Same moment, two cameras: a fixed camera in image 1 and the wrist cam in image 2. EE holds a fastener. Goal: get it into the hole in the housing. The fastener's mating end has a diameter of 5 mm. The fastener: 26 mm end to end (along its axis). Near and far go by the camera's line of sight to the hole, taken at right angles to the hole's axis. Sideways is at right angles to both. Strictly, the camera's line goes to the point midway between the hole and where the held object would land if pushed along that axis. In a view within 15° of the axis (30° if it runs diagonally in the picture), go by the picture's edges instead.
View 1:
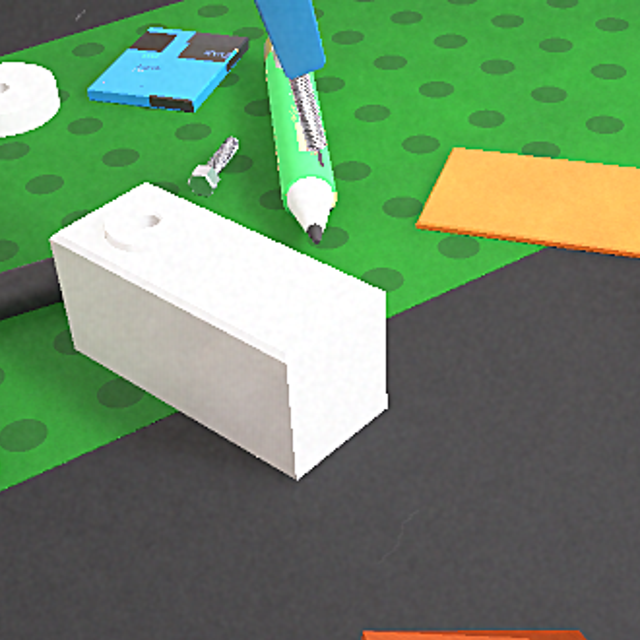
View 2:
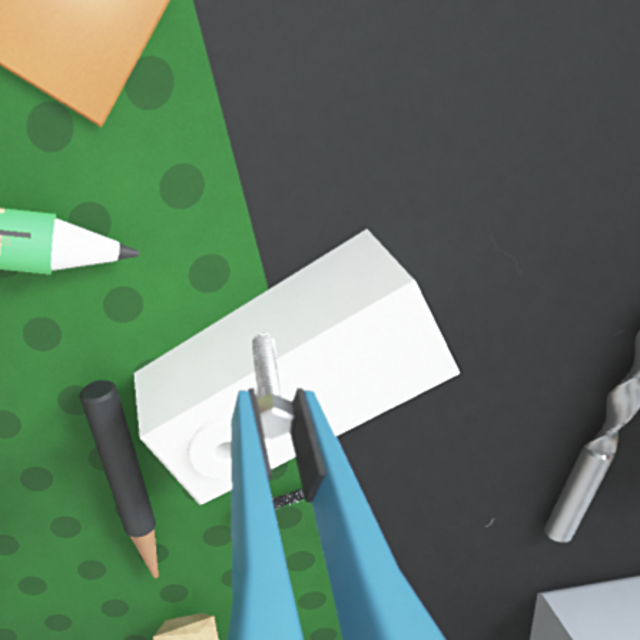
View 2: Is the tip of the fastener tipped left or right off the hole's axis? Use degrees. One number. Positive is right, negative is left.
+9
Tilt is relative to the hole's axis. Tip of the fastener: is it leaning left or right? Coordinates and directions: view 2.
Right.
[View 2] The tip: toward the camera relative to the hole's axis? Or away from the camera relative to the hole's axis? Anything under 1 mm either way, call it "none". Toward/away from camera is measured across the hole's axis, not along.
toward
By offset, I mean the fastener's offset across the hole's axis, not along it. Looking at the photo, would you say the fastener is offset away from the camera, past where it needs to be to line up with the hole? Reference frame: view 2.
No
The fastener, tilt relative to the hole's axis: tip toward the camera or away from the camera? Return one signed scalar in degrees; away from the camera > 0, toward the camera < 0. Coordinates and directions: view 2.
-7
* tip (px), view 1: [317, 147]
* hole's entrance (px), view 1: [146, 219]
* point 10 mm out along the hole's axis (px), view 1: [140, 182]
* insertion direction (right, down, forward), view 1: [0.05, 0.73, 0.68]
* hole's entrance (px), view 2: [226, 452]
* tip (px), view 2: [262, 341]
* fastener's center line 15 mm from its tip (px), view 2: [267, 387]
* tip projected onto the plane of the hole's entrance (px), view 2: [251, 314]
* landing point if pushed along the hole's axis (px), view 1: [319, 194]
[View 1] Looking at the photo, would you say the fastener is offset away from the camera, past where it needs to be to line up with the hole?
Yes
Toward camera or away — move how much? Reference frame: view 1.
3.1 mm toward the camera.
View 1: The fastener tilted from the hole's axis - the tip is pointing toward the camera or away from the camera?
toward
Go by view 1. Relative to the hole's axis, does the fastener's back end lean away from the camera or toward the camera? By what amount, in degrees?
5° away
